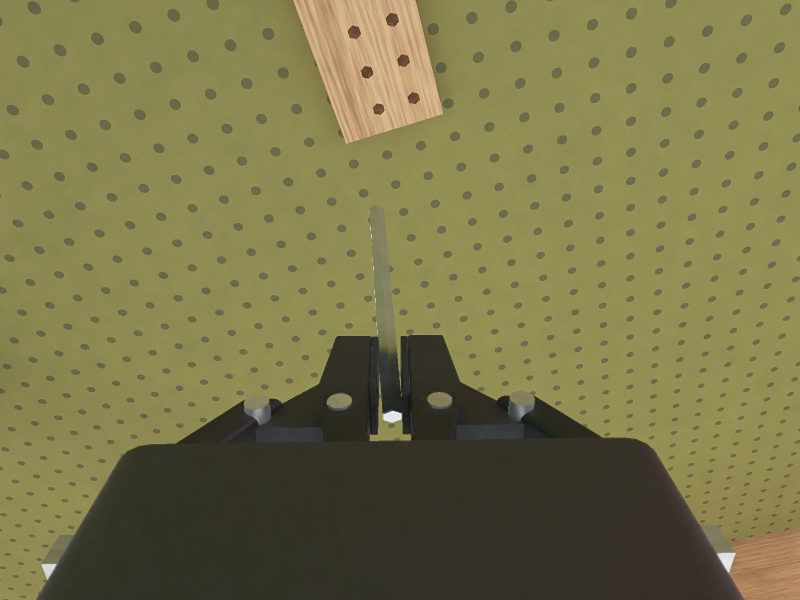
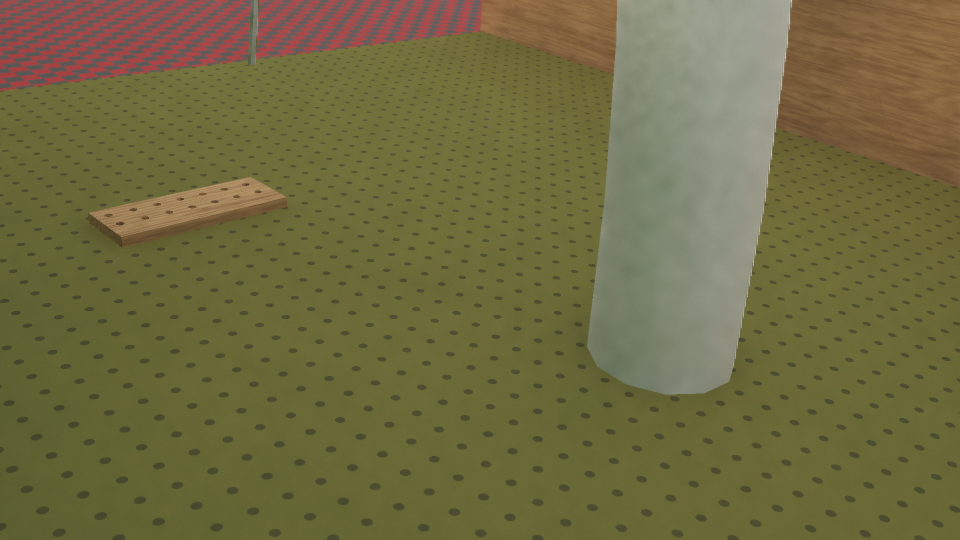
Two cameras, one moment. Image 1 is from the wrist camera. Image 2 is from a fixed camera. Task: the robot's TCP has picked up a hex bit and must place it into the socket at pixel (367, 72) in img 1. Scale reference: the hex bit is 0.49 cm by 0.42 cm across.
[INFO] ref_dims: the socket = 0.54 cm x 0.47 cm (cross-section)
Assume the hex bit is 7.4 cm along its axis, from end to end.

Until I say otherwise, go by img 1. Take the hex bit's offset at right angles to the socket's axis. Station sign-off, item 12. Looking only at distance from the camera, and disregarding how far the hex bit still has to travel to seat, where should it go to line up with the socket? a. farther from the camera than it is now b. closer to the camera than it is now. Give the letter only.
b

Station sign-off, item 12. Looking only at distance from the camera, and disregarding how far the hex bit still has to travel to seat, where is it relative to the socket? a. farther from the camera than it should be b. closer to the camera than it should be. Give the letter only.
a

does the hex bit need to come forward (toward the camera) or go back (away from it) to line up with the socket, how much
forward, 11.0 mm

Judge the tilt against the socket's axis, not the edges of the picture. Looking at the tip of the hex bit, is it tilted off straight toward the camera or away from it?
Toward

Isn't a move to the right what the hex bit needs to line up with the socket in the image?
Yes

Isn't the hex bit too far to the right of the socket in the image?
No

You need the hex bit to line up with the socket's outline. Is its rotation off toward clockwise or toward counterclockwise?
It's off toward clockwise.

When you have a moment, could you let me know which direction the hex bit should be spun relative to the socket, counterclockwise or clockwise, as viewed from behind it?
Counterclockwise

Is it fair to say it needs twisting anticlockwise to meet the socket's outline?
Yes
